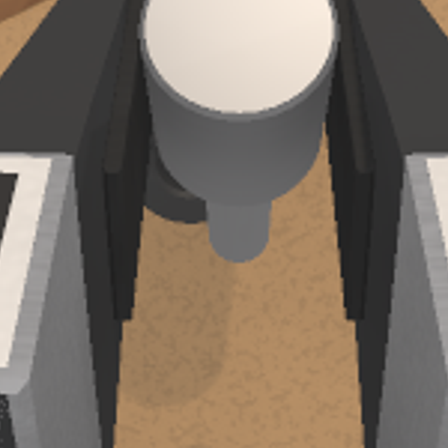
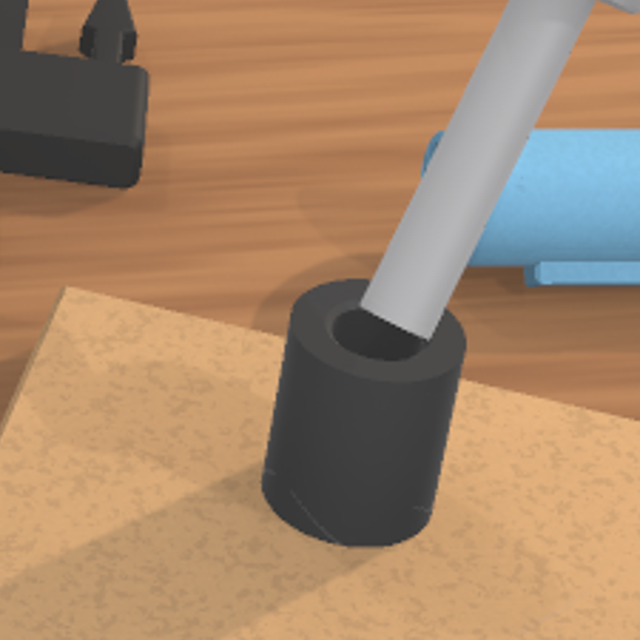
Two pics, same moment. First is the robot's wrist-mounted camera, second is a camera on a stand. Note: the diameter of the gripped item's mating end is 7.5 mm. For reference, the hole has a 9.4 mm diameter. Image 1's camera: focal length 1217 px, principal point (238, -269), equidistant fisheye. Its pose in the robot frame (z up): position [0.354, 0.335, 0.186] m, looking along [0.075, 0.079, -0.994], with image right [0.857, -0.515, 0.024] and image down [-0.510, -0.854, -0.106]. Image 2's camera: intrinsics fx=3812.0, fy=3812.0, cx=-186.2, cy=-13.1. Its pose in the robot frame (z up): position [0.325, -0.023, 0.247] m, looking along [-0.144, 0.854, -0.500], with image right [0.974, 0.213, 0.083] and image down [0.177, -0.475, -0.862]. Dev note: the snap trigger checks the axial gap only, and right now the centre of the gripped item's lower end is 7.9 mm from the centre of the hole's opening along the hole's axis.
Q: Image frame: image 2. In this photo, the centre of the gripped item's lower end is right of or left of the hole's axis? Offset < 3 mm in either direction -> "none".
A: none

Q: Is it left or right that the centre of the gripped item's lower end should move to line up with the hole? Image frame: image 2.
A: Left

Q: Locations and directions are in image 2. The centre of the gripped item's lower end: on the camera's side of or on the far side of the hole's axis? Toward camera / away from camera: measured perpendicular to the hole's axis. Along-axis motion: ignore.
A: Camera's side

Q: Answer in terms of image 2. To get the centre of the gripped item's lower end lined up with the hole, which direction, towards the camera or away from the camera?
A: Away

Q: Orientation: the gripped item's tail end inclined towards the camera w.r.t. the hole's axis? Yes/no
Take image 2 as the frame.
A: No

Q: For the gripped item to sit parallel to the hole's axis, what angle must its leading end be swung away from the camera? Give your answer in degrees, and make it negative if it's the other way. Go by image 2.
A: 30.6

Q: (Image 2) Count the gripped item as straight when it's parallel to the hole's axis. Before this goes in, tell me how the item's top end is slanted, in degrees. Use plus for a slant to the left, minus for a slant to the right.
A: -15.0°

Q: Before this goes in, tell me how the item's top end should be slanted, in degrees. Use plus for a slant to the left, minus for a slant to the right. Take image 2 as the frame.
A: +15.0°
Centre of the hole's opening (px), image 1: (189, 159)
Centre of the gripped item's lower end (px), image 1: (238, 234)
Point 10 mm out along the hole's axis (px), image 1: (188, 178)
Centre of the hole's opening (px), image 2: (378, 329)
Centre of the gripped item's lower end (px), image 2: (394, 322)
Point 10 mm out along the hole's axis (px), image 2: (393, 247)
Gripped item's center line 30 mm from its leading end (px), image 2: (529, 46)
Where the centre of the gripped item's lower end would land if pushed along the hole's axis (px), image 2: (381, 387)
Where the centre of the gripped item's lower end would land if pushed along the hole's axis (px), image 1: (237, 216)

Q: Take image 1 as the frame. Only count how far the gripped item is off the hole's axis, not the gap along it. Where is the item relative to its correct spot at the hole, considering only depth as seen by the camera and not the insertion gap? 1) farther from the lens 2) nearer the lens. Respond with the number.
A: 1

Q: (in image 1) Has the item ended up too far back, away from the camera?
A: Yes
